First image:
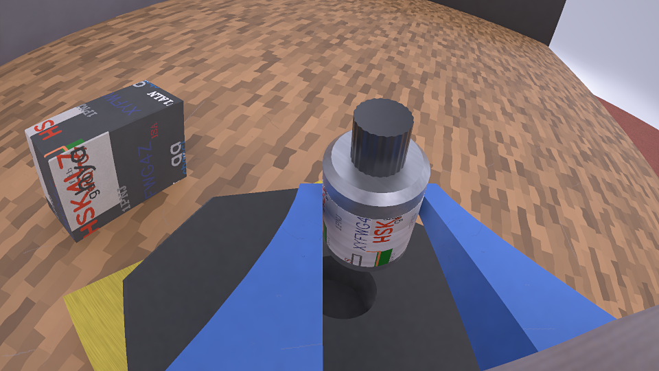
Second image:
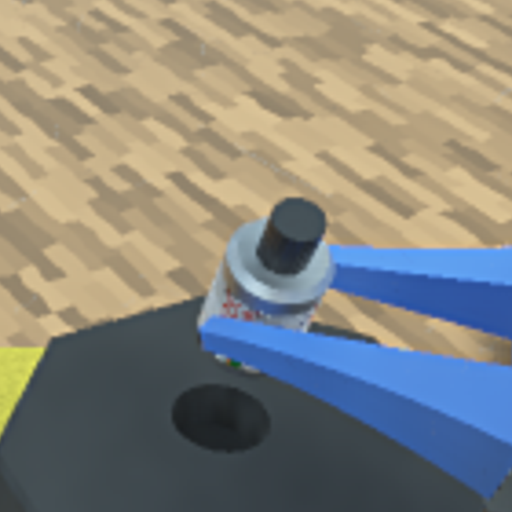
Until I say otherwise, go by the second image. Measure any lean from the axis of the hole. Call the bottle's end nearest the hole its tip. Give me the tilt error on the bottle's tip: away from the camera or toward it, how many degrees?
Away from the camera, 14°
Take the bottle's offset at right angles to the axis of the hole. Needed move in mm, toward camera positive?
2.9 mm
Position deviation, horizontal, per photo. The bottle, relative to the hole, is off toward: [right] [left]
Right
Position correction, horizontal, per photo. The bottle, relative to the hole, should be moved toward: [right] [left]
Left
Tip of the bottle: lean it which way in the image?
Right
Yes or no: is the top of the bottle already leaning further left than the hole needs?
no
